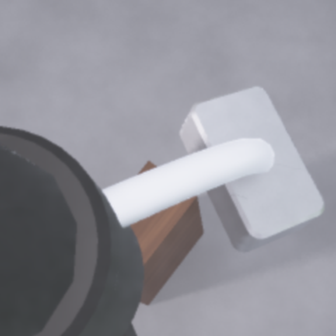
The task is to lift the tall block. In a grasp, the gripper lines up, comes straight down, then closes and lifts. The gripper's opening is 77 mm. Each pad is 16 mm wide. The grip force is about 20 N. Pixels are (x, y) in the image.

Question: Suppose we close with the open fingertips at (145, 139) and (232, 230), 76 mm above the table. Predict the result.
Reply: A finger catches its edge, and pushes it aside.
